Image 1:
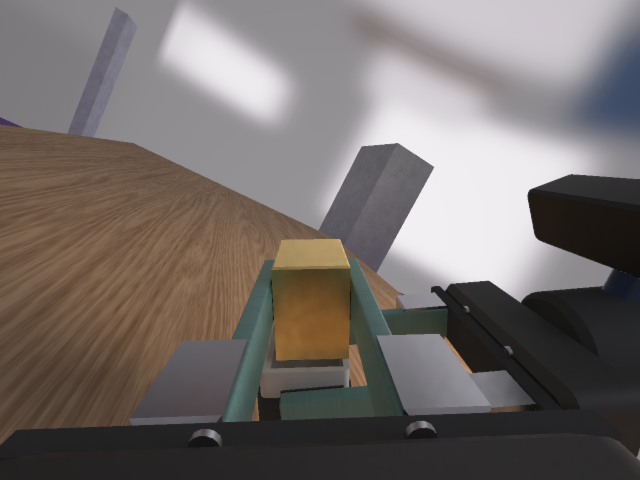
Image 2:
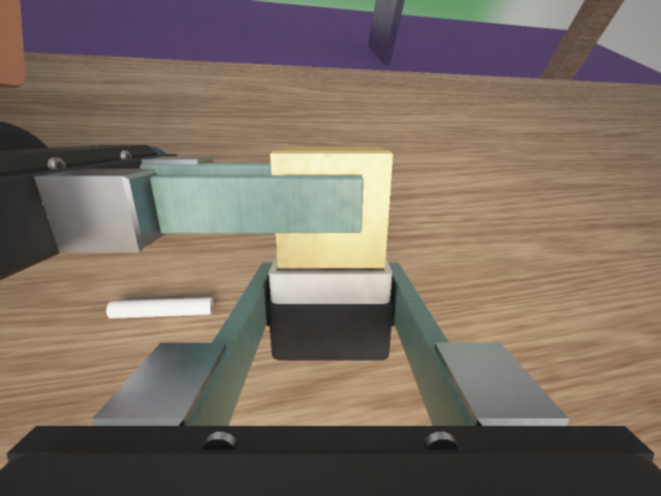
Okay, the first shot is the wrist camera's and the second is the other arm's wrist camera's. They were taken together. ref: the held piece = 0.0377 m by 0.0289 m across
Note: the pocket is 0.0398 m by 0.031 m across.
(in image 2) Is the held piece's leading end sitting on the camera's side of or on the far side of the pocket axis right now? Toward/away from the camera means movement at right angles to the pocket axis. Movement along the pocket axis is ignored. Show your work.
Image 2: leading end at [331, 254], pocket at [330, 255]
Image 1: leading end at [312, 334], pocket at [305, 337]
Let g be the gap along the axis, d the offset away from image 2's camera, and s the offset to the right in image 2
s ≈ 0.3 mm
In image 2 it looks 0.4 mm out along the axis: 0.93 g + 0.38 d = 0.4
In image 1 it looks 3.3 mm across the axis (right is positive): -1.0 d + 0.03 s = 3.3
Solving: g = 1.8 mm, d = -3.3 mm
Answer: Camera's side
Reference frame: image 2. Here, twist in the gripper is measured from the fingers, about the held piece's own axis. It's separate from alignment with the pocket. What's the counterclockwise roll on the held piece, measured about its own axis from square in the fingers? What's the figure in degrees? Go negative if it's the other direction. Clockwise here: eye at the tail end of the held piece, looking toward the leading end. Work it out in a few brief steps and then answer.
Across its leading end, its midline runs from [286, 254] to [376, 254]
Square in the fingers, that would run from [286, 254] to [376, 254]
So it's rolled about 0°
Answer: 0
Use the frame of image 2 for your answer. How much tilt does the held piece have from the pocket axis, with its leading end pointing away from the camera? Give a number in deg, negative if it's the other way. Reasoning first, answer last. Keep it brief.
If it were straight, the held piece would be seen about 68° from end-on
It's seen about 68° from end-on
Its tail end leans 68 - 68 = 0°
Answer: 0
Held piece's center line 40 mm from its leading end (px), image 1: [310, 251]
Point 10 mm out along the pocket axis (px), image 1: [304, 318]
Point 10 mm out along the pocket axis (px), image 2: [330, 232]
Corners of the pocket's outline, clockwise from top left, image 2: [286, 242], [374, 242], [385, 271], [275, 271]
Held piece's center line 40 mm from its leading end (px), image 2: [331, 149]
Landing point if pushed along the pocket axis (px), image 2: [331, 258]
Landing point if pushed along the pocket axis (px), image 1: [312, 337]
